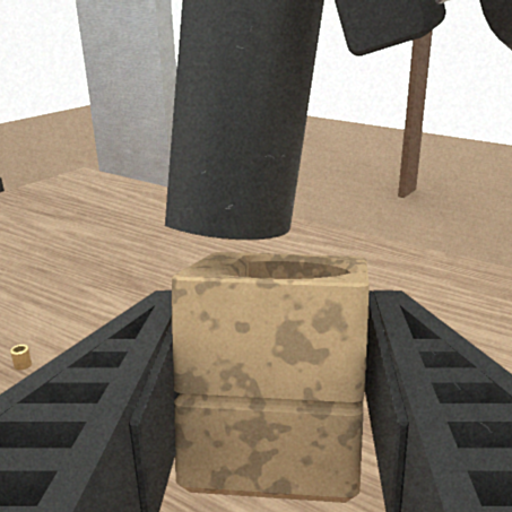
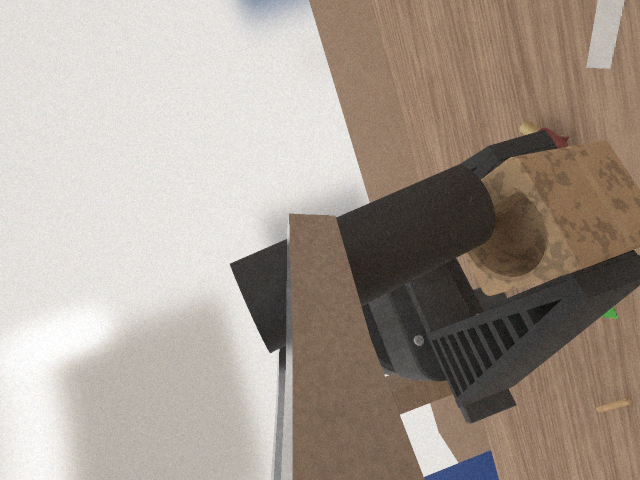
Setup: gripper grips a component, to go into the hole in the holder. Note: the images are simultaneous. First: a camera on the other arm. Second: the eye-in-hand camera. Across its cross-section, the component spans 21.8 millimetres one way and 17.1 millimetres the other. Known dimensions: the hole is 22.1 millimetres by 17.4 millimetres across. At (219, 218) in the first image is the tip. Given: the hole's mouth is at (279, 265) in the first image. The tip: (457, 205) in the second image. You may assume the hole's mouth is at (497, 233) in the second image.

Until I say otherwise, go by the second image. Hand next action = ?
Tilt the component's back end 10.0° up in the image and 6.4° towards the camera, pivoting on its tip. Twist it 4.0° clockwise, as seen from its back end. Shift the component 9 mm down in the image and 2 mm towards the camera. Then slide it straight in.
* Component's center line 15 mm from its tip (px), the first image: (230, 116)
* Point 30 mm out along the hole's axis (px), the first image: (282, 59)
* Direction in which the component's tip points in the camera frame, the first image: [-0.15, 0.93, 0.35]
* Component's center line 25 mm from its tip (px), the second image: (369, 246)
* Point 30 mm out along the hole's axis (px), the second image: (392, 263)
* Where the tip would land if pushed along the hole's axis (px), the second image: (479, 200)
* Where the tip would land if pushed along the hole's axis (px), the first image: (219, 263)
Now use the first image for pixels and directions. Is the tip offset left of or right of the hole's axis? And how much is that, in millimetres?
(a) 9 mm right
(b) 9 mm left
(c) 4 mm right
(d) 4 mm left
b
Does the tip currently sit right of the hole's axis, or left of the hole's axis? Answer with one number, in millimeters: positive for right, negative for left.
-9
